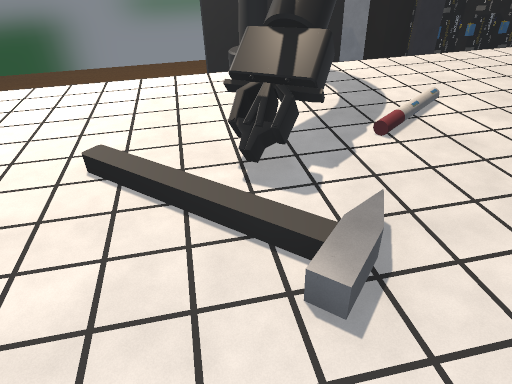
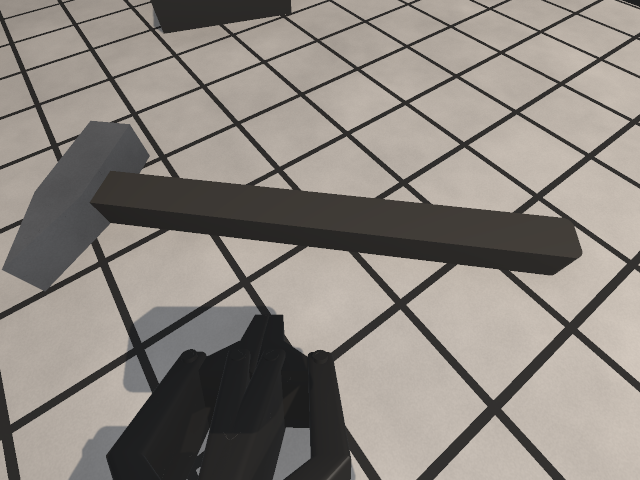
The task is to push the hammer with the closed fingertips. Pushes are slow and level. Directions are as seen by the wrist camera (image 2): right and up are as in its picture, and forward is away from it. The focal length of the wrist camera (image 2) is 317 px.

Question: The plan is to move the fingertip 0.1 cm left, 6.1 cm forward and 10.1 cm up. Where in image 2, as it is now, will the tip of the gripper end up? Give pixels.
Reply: [285, 136]

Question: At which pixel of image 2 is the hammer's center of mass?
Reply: [120, 191]

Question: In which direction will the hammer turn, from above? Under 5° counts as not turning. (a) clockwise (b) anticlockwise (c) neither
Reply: b

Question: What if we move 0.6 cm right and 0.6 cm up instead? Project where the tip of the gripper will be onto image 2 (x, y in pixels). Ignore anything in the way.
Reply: [285, 325]

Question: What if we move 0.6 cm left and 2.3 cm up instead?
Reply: [256, 281]

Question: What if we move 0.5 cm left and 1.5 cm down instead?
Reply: [258, 377]
